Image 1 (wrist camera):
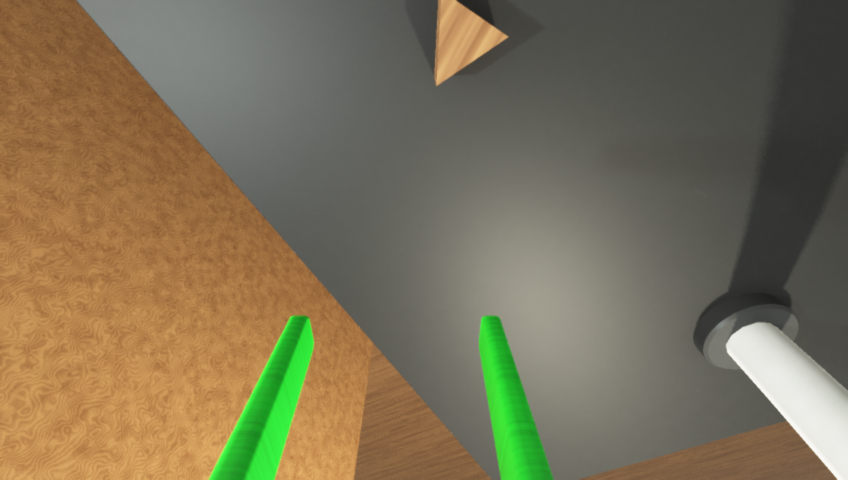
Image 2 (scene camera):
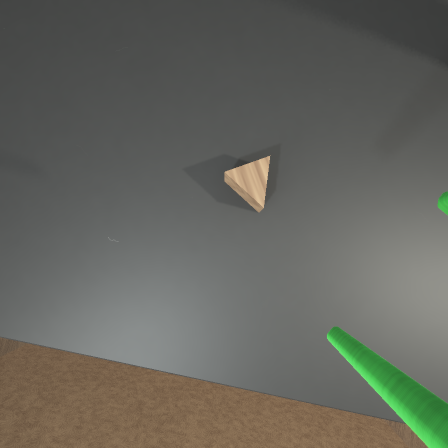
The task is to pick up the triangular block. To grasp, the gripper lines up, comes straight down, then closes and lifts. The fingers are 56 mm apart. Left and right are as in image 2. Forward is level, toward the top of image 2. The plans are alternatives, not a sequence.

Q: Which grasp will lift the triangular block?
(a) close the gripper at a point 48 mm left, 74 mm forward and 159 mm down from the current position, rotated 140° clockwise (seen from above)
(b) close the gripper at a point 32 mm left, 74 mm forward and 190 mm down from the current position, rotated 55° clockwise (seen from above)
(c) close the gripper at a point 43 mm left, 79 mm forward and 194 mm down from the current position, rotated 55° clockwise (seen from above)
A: (c)

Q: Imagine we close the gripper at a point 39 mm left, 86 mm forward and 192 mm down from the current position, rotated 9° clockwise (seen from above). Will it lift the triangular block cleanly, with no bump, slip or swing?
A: Yes

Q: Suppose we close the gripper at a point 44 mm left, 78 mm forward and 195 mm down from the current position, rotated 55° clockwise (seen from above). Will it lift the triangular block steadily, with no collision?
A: Yes.

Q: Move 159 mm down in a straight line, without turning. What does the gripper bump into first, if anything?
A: Nothing

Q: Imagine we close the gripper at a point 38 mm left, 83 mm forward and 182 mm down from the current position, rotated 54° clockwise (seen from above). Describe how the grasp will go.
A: It's held firmly, and lifts cleanly.

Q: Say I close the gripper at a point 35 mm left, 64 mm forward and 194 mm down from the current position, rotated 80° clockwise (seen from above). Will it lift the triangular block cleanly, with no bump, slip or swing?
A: No.

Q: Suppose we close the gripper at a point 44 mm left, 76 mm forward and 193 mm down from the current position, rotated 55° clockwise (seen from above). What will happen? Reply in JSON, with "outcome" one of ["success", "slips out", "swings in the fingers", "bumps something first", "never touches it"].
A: {"outcome": "success"}

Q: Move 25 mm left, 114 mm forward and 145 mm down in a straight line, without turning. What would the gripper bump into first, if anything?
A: Nothing

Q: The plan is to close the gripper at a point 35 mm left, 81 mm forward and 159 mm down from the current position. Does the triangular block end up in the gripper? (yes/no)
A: no

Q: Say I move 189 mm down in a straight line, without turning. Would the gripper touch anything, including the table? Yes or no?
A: No

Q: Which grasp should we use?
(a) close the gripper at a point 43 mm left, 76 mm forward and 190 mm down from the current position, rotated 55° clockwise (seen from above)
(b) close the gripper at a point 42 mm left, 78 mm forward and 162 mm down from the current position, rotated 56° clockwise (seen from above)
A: (a)
